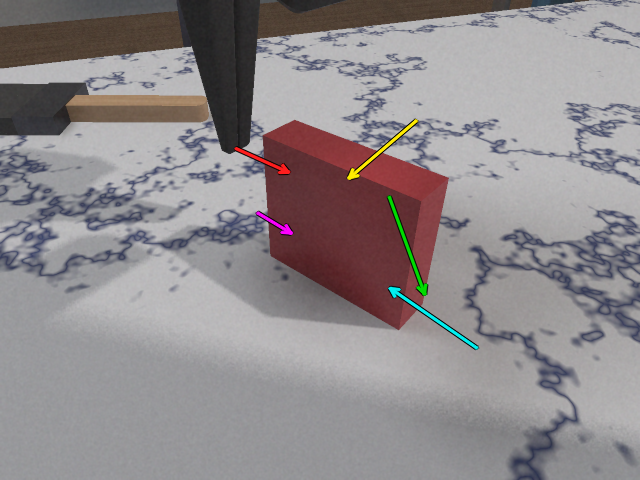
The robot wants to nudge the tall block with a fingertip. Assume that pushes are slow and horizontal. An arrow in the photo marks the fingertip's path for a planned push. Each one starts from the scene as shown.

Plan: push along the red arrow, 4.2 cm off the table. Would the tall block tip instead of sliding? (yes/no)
no

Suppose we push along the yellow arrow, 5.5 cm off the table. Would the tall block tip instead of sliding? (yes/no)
yes

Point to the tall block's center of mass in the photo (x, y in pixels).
[345, 223]
